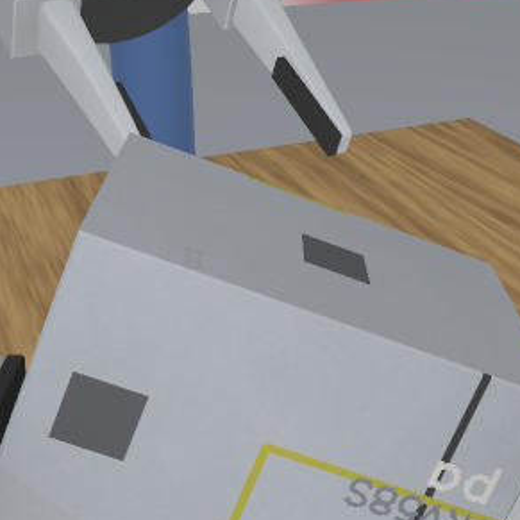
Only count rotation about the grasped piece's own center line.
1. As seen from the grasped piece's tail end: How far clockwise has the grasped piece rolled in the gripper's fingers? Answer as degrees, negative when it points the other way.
21
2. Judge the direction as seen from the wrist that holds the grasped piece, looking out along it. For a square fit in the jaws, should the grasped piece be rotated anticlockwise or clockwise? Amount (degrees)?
21 degrees anticlockwise
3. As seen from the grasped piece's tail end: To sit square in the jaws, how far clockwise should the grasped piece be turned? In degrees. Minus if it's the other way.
-21
